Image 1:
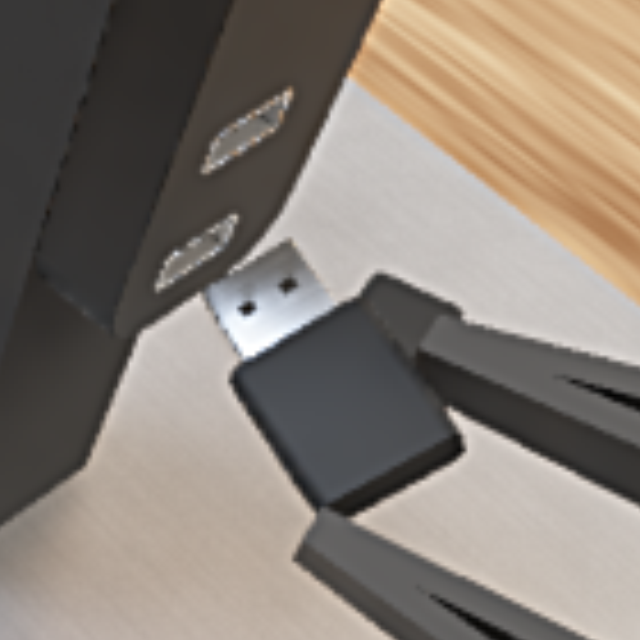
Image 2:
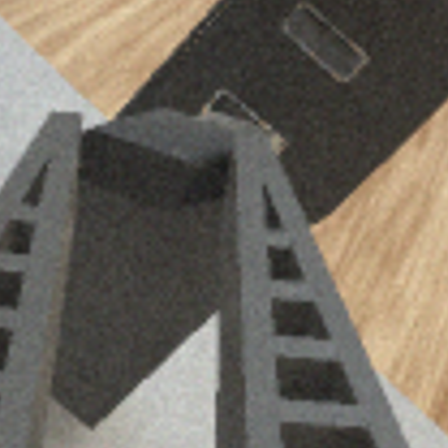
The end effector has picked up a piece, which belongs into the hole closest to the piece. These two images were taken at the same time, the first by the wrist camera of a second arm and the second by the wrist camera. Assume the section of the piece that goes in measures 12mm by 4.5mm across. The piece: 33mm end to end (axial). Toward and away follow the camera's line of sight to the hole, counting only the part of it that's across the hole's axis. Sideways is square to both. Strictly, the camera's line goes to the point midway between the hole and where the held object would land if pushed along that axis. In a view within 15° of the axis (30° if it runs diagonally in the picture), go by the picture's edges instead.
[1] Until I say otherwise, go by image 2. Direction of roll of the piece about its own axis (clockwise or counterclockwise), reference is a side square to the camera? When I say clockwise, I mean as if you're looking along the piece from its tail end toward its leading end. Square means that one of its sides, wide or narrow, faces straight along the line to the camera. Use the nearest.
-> Clockwise
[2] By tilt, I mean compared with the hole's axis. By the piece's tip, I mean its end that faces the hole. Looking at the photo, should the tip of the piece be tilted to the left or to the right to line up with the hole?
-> To the left.
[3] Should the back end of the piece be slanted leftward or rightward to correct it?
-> It should be slanted rightward.
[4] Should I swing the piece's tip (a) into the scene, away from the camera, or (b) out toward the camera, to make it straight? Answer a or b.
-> b
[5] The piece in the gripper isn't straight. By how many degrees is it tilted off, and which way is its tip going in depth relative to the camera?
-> 4°, tip away from the camera
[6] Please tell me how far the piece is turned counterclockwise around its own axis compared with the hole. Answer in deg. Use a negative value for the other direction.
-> 32
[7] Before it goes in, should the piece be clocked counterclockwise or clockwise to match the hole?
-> clockwise
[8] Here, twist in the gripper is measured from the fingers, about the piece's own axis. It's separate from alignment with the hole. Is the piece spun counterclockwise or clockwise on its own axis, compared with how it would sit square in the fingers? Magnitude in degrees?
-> Clockwise, 5 deg
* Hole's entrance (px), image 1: (196, 251)
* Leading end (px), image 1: (247, 272)
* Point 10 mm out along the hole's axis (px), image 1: (258, 299)
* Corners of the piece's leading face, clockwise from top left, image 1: (199, 290), (289, 235), (295, 254), (206, 307)
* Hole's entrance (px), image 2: (243, 127)
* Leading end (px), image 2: (244, 135)
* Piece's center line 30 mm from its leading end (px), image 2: (141, 166)
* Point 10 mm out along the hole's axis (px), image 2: (230, 152)
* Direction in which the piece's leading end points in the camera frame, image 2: [0.48, -0.07, 0.88]
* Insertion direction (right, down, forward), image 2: [0.23, -0.30, 0.93]
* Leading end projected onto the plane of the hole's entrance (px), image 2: (253, 118)
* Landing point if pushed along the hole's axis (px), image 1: (202, 238)
